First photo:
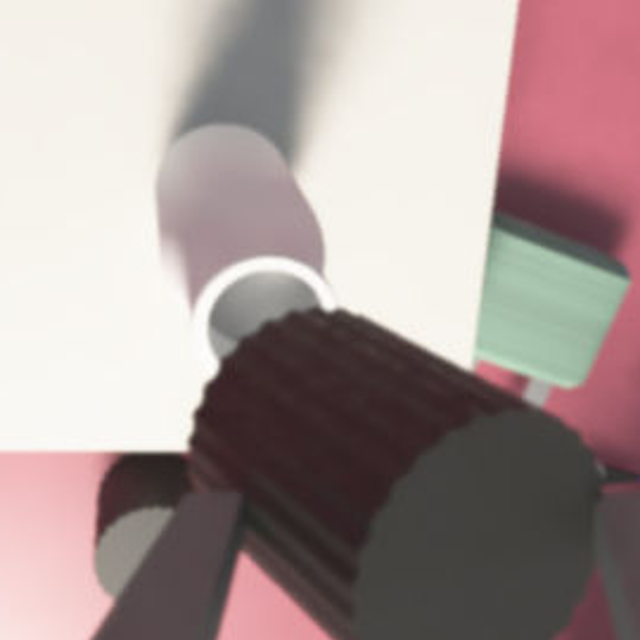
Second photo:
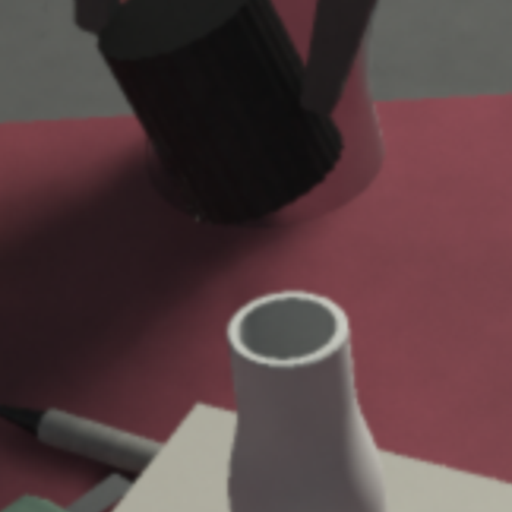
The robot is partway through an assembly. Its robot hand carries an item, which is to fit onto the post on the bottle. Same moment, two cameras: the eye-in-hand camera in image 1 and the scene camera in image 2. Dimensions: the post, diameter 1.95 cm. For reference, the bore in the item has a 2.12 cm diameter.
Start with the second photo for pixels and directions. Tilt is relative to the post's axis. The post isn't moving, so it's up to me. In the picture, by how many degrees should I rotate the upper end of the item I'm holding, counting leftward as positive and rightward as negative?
-19°
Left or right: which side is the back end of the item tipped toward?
Left
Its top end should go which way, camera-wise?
Toward the camera.
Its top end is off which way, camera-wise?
Away from the camera.
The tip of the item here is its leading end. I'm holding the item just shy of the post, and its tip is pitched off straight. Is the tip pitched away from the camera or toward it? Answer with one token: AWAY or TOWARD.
TOWARD
